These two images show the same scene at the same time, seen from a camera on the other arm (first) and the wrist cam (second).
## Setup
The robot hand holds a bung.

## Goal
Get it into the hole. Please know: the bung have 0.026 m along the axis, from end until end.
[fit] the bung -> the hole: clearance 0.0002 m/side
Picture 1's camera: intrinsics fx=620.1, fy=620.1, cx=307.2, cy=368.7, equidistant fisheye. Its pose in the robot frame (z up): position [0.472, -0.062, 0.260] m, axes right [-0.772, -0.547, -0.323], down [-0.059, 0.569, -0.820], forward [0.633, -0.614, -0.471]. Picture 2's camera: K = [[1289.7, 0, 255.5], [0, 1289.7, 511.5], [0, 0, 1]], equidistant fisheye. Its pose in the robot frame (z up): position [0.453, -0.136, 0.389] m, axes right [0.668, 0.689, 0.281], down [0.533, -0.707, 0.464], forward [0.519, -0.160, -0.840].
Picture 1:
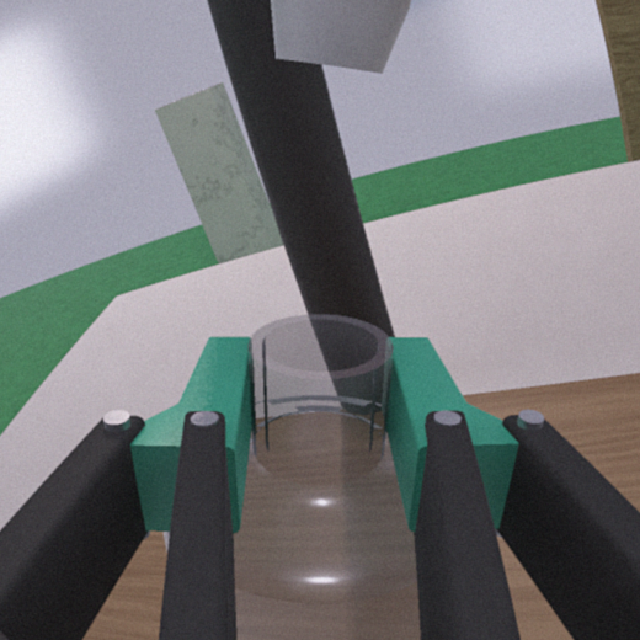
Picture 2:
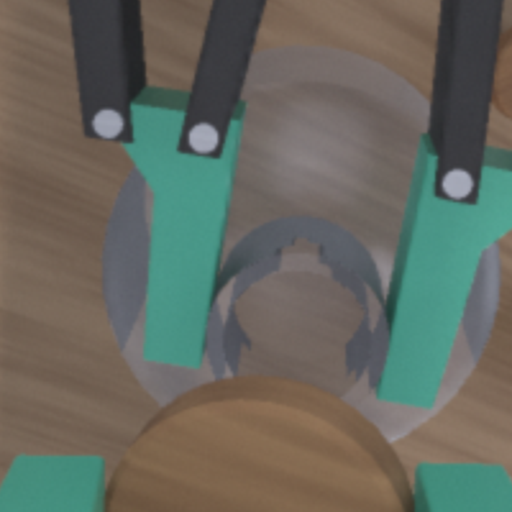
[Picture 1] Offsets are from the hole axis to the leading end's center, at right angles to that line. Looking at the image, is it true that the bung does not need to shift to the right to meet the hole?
Yes
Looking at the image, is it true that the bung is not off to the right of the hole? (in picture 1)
No
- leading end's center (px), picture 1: x=329, y=65
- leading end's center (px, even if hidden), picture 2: x=289, y=459
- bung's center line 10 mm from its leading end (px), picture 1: x=337, y=10
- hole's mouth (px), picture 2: x=297, y=341
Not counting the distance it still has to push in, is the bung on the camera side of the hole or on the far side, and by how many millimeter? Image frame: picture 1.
On the camera side, 4.0 mm.
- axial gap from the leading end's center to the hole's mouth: 55.6 mm
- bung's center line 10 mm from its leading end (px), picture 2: x=275, y=492
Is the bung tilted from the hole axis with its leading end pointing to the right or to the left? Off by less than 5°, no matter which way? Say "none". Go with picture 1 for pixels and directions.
left
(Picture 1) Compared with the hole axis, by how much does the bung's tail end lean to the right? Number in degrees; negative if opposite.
8
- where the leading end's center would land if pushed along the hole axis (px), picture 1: x=324, y=352
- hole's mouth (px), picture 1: x=320, y=343
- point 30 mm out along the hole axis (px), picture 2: x=293, y=411
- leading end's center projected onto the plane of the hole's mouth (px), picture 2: x=297, y=317
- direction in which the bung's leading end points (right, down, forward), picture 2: [0.18, -0.42, 0.89]
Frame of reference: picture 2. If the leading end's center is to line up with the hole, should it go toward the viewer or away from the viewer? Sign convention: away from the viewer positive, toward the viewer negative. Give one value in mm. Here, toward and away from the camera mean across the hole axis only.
4.1
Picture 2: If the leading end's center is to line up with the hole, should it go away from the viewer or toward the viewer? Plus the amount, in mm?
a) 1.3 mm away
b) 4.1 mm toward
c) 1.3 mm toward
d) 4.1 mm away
d
